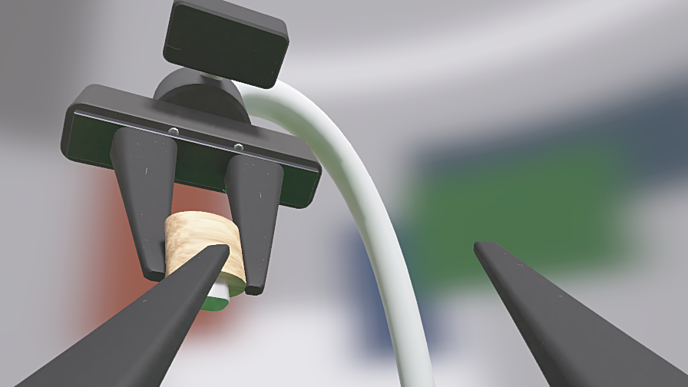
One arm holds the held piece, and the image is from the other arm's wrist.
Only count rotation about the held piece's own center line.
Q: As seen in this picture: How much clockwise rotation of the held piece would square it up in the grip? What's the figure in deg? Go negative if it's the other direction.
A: -13
